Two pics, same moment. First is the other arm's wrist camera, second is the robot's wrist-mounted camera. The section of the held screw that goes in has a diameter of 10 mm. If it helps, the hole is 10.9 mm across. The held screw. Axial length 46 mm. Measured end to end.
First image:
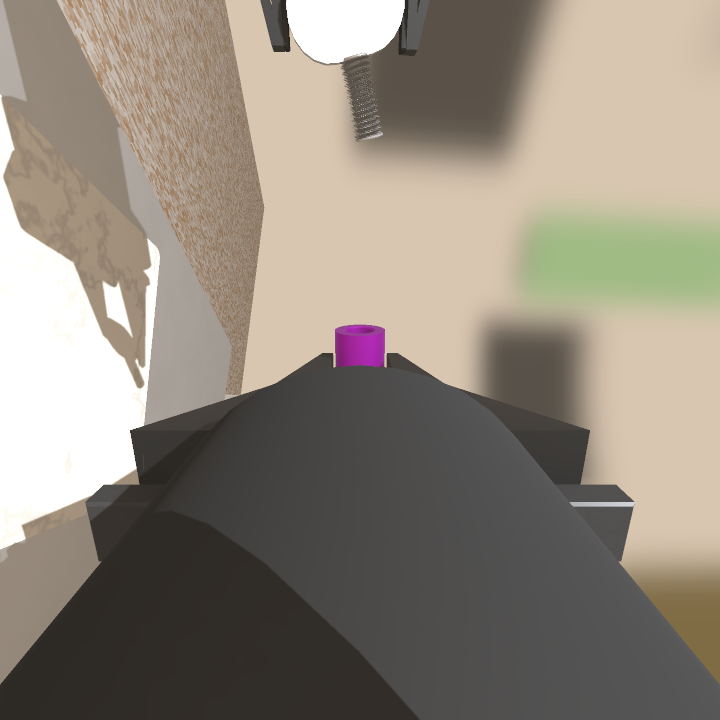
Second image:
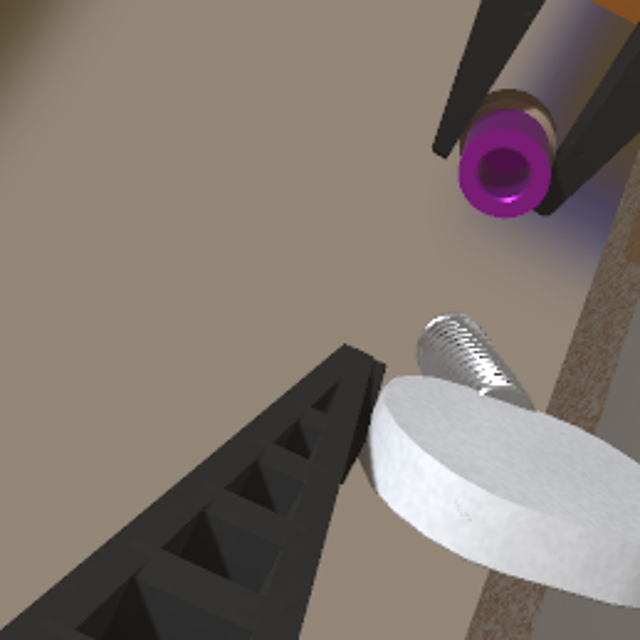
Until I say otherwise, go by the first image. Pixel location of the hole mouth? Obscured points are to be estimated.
(359, 329)

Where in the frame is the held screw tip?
(369, 138)

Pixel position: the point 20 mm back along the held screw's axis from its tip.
(356, 67)

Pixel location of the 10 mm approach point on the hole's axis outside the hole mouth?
(359, 303)

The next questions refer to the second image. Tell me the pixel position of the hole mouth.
(504, 174)

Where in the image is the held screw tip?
(450, 346)

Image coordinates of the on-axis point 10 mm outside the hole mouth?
(501, 191)

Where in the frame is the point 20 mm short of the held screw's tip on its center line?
(489, 416)

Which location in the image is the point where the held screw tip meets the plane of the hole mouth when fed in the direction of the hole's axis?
(482, 180)

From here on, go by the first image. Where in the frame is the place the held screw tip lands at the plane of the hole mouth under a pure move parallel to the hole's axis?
(368, 327)

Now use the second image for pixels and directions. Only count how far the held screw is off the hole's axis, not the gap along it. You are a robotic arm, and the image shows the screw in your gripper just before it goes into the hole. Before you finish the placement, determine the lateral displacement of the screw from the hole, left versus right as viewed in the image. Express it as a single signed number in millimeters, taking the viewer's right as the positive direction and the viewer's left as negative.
-4 mm

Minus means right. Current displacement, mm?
4 mm

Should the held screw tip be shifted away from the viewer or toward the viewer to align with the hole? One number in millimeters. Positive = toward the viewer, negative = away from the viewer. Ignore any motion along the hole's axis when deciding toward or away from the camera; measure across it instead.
2

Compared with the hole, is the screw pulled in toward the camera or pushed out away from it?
Pushed out

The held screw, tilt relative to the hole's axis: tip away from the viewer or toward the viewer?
away

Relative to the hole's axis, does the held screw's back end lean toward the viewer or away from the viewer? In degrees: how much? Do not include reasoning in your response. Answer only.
toward, 10 degrees

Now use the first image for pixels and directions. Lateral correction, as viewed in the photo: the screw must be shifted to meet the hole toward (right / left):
Left
